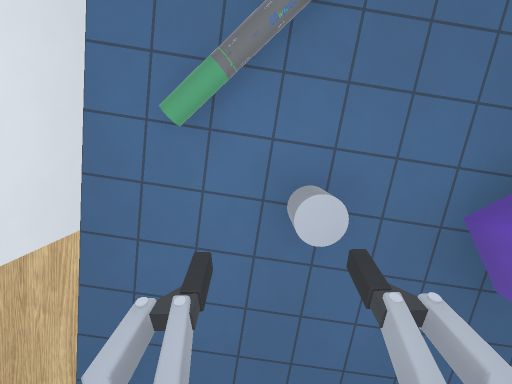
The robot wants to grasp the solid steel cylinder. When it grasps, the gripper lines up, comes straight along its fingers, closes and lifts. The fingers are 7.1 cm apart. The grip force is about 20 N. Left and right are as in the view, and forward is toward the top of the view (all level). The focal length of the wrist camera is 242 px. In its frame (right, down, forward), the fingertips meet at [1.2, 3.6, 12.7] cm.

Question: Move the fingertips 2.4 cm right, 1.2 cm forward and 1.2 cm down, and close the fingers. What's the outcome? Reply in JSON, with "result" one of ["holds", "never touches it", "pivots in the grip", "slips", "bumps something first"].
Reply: {"result": "holds"}
